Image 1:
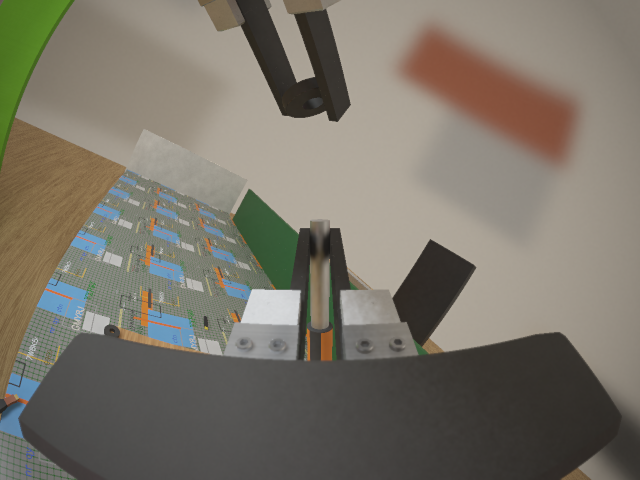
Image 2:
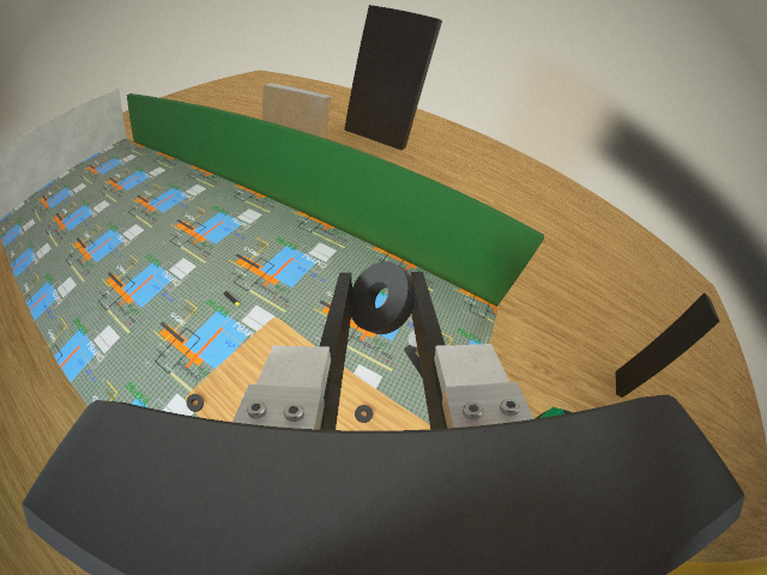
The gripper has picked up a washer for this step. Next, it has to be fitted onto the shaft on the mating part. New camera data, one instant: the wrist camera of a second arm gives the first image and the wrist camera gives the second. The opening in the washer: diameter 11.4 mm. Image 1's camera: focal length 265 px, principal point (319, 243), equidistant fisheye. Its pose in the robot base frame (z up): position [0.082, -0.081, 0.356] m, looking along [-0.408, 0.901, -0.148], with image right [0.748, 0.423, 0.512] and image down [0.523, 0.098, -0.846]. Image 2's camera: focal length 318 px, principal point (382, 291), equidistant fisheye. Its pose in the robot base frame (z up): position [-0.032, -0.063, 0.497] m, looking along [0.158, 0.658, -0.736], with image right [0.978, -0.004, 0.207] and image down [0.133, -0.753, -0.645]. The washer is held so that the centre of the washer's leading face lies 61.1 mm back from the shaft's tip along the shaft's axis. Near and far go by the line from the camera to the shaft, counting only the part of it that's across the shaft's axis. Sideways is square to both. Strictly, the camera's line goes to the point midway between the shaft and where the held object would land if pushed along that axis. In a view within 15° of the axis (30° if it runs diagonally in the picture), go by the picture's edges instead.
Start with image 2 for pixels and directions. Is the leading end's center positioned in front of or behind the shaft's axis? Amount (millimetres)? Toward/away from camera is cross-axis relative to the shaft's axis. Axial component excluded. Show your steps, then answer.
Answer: Image 2: leading end at (386, 300), shaft at (416, 338)
Image 1: leading end at (313, 103), shaft at (319, 220)
Let g be the gap along the axis, d the offset away from image 2's camera, and s the offset to the right in image 2
s ≈ -3.6 mm
In image 2 it looks 20.1 mm out along the axis: 0.29 g + 0.96 d + 0.03 s = 20.1
In image 1 it looks 61.0 mm out along the axis: 0.99 g + 0.13 d - 0.01 s = 61.0
Solving: g = 61.2 mm, d = 2.5 mm
Answer: 2.5 mm behind
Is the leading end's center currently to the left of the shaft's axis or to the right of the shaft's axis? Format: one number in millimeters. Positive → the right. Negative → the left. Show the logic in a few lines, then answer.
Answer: Leading end at (386, 300), shaft at (416, 338)
Gap along the axis ≈ 61.1 mm
Pushed straight on, it lands at (409, 338)
Its miss has a component of 6.1 px to the left
Scale that way ≈ 1.68 px/mm
Offset = 6.1 / 1.68 = 3.6 mm
Answer: -3.6
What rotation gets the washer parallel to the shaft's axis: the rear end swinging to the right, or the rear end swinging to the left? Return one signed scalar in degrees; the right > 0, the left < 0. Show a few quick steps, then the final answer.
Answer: Leading end at (386, 300)
10 mm back along its center line: (371, 292)
If it were straight, that would be at (380, 290)
The difference has a component of 8.5 px to the left
At about 2.53 px/mm, that's 8.5 / 2.53 = 3.4 mm
Its rear end leans asin(3.4 / 10) = 20° that way, so its leading end points to the right
Answer: +20
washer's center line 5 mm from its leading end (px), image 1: (310, 96)
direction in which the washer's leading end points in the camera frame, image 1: [0.32, 0.95, 0.02]
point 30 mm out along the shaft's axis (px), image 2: (408, 323)
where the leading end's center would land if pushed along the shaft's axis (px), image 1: (313, 219)
